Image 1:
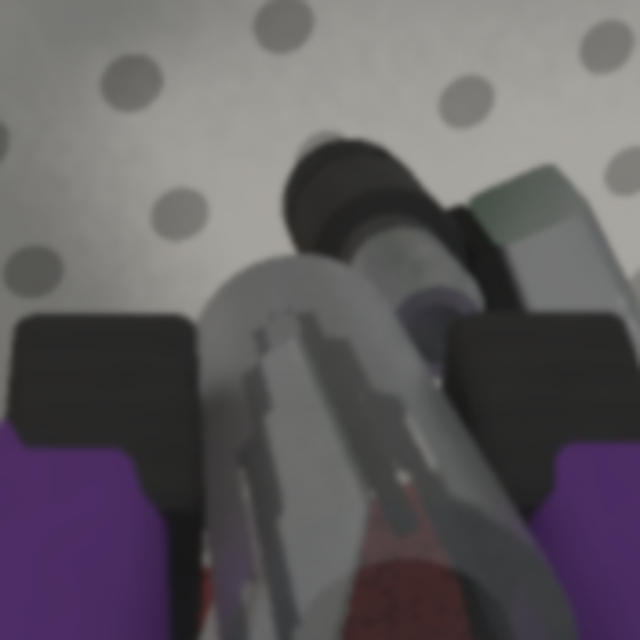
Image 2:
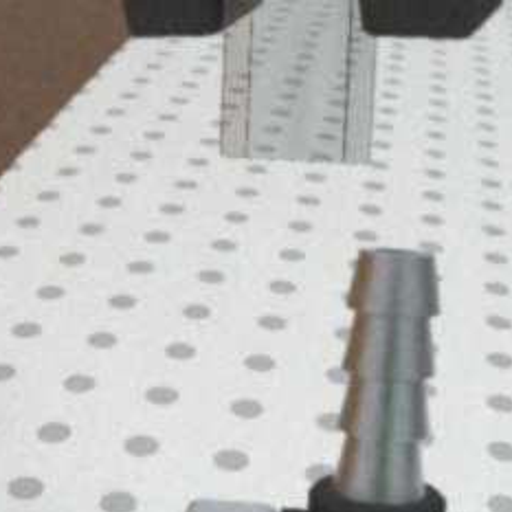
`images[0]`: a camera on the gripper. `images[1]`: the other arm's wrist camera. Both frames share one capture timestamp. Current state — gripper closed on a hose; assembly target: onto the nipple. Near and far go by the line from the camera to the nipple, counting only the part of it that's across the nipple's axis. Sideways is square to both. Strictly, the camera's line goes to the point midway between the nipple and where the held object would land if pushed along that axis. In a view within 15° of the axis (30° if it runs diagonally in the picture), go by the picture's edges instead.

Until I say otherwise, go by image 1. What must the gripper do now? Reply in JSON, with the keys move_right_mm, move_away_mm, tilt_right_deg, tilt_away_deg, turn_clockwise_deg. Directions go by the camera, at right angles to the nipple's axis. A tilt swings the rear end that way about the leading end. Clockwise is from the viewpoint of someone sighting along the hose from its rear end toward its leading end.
{"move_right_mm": 8.9, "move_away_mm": 5.1, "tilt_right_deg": 0, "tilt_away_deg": 0, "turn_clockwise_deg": 0}
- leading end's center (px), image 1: [295, 357]
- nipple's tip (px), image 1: [437, 333]
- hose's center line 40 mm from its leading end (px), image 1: [387, 627]
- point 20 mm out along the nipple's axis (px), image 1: [499, 423]
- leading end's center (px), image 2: [294, 160]
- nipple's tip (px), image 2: [397, 251]
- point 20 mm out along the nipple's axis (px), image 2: [411, 19]
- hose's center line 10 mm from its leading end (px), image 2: [300, 49]
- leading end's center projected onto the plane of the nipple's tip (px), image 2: [290, 239]
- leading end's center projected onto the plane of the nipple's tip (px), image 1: [286, 329]
